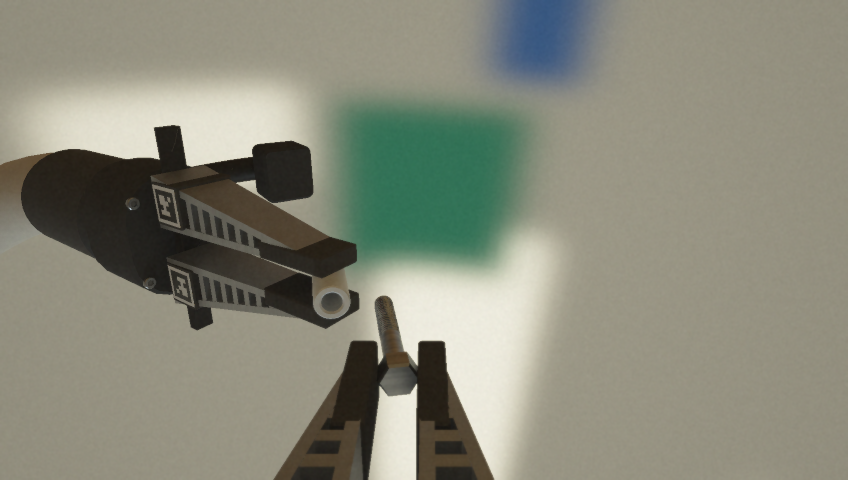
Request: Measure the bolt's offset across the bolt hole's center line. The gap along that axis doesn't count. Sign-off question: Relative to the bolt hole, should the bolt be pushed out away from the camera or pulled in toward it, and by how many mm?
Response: In toward the camera, 4.0 mm
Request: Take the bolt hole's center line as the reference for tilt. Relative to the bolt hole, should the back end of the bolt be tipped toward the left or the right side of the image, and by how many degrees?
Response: Toward the right side, 3 degrees
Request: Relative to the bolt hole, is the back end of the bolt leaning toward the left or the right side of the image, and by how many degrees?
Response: Toward the left side, 3 degrees
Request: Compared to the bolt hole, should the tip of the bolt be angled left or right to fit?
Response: Left.
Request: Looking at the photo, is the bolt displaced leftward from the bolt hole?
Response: No
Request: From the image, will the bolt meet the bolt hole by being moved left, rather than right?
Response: Yes
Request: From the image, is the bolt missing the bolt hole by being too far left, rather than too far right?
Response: No
